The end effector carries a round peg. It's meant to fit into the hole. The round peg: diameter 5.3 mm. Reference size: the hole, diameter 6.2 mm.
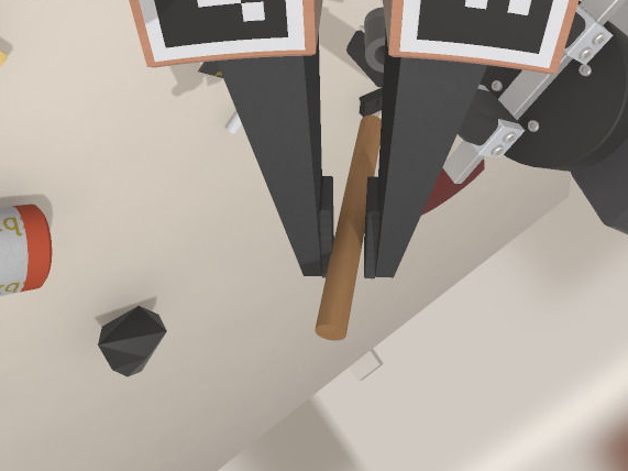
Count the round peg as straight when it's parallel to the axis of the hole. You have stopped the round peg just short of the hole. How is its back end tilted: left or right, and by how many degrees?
Left, 8°

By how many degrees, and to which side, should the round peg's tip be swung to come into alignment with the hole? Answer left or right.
8 degrees, left

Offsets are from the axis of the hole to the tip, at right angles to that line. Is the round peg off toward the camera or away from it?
away

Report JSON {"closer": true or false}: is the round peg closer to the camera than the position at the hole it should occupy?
{"closer": false}

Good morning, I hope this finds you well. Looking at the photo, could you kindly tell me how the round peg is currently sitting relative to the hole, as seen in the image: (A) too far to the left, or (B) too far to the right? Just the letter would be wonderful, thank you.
A

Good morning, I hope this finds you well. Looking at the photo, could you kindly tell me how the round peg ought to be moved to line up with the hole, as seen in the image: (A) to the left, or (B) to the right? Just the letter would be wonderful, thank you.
B

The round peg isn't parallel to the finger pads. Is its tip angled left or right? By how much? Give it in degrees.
Right, 8°

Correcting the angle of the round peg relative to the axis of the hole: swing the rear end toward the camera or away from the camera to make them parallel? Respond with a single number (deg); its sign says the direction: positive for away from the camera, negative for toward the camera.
-3

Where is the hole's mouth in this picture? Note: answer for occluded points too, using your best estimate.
x=386, y=55

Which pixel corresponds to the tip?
x=371, y=124

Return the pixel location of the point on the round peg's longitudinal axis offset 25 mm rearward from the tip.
x=356, y=199

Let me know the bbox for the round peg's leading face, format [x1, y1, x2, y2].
[360, 115, 383, 132]

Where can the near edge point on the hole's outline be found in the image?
x=385, y=45

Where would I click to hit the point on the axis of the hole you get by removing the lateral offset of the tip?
x=392, y=107

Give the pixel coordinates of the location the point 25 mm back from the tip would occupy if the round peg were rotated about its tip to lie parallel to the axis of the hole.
x=374, y=195

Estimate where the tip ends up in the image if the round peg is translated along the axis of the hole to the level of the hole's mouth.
x=369, y=69
